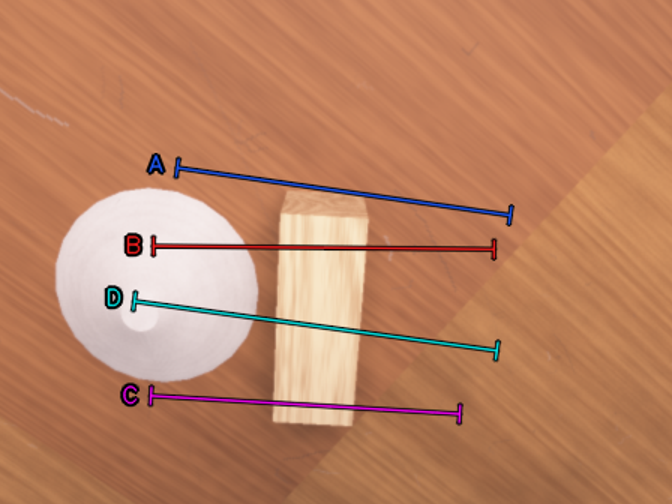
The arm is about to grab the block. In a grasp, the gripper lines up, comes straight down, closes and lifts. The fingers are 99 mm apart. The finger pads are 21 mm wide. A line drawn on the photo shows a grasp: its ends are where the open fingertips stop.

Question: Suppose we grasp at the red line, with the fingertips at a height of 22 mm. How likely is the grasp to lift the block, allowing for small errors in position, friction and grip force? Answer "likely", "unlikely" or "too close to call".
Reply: likely
